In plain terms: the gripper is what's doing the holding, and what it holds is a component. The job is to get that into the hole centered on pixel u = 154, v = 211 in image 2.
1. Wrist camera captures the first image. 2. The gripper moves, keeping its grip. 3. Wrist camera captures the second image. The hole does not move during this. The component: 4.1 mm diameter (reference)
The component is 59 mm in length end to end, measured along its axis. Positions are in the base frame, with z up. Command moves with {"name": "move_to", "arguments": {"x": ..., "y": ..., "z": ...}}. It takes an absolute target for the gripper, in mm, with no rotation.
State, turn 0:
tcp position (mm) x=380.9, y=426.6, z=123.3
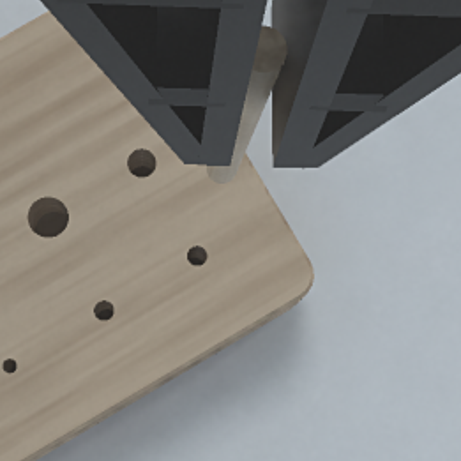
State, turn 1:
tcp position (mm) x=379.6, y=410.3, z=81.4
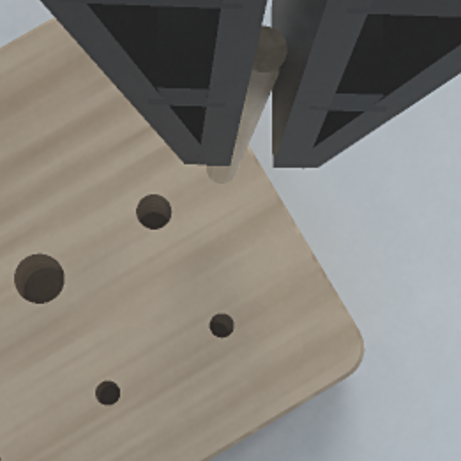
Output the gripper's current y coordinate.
410.3
